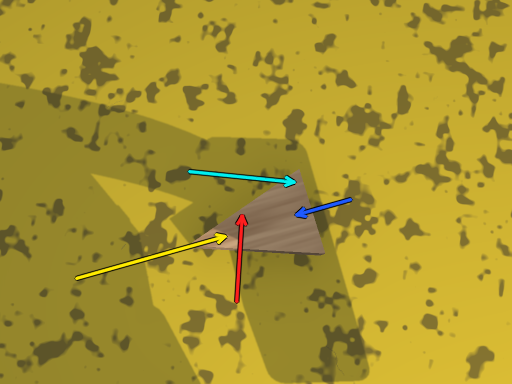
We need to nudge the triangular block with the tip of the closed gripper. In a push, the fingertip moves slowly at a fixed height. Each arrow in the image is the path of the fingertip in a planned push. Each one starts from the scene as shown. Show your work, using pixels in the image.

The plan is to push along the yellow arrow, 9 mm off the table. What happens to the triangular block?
Center of mass: [270, 224]
Path: [76, 278] to [225, 236]
The line of the push goes through the center of mass.
That leaves almost no lever to turn it.
Answer: It slides along with almost no turn.

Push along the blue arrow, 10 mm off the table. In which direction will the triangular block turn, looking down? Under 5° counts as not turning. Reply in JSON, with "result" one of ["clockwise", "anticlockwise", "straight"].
Center of mass: [270, 224]
Path: [350, 199] to [297, 214]
Looking along the push, its line passes 1 mm right of the center of mass.
That leaves almost no lever to turn it.
Answer: {"result": "straight"}
